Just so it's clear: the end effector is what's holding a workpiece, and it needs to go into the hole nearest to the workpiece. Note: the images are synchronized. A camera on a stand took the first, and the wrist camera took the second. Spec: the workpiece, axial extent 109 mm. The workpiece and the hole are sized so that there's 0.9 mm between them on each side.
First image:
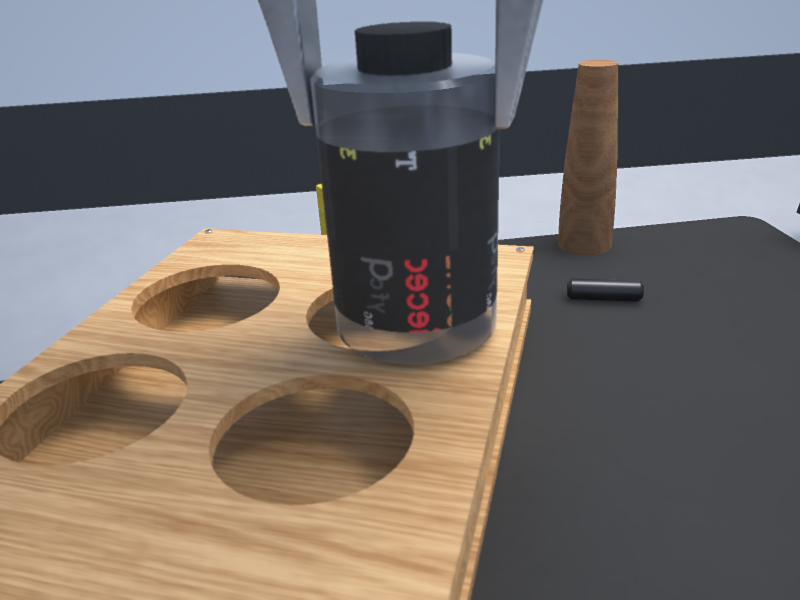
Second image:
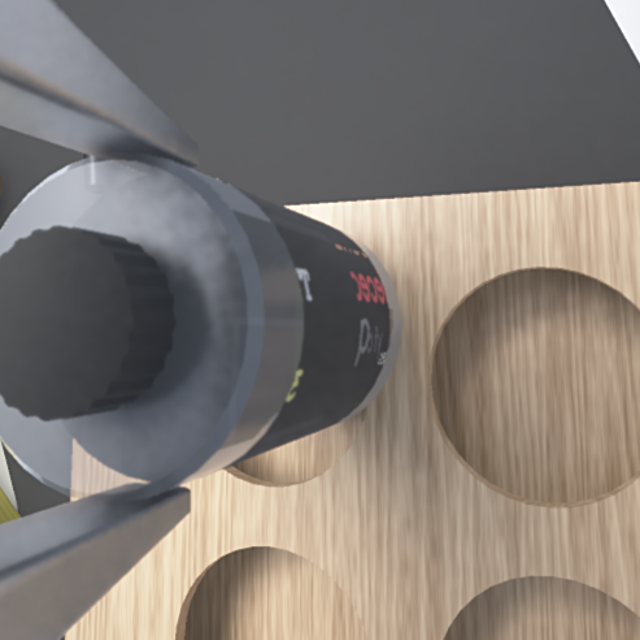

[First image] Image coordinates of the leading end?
(416, 324)

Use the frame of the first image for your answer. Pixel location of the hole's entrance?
(383, 309)

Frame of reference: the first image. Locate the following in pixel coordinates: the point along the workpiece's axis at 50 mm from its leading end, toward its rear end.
(410, 202)

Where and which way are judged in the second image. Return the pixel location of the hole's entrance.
(270, 379)

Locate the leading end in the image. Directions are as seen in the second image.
(303, 324)

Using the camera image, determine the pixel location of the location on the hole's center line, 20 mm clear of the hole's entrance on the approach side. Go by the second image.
(240, 384)

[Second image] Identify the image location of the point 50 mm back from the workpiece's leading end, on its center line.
(225, 323)

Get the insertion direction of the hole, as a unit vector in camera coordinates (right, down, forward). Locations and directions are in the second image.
[0.33, 0.12, 0.93]

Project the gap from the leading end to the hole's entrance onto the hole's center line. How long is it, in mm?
1.1 mm

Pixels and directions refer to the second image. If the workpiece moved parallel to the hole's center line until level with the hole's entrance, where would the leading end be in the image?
(304, 324)

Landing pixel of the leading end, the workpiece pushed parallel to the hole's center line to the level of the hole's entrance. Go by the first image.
(416, 327)

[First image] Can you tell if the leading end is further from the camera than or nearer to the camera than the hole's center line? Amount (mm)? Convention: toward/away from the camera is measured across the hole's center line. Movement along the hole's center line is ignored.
nearer, 15.7 mm
